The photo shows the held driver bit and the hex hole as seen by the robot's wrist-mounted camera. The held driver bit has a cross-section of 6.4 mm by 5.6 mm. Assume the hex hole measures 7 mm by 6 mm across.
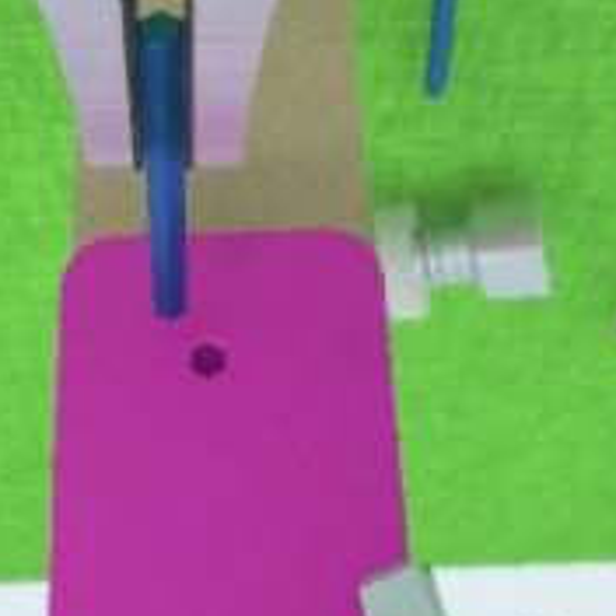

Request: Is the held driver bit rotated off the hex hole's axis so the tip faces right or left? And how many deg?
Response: left, 3°
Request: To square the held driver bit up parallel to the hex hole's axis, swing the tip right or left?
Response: right
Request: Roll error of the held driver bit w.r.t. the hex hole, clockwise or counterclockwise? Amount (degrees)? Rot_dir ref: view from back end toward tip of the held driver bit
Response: counterclockwise, 3°
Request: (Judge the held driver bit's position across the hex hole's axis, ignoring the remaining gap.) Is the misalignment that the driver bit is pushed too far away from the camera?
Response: Yes
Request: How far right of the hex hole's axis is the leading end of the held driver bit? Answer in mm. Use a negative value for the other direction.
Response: -5
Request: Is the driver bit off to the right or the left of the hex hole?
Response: It's off to the left.
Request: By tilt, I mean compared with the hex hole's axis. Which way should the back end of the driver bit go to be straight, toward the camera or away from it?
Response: Toward the camera, by 3°.
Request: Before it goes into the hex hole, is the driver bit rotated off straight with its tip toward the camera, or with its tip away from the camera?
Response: It's rotated with its tip toward the camera.
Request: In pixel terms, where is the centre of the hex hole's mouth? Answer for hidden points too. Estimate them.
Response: [207, 357]
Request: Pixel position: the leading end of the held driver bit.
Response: [169, 305]
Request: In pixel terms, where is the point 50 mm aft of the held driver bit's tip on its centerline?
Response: [164, 139]
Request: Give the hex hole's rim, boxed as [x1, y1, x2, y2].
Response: [189, 339, 225, 375]
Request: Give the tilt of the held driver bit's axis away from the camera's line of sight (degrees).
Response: 27°
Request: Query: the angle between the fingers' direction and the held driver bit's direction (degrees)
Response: 0°
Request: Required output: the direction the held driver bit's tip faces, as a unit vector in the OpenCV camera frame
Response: [-0.05, 0.51, 0.86]
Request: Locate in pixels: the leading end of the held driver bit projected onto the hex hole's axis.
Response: [206, 344]
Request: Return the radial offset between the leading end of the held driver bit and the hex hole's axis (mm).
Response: 9 mm
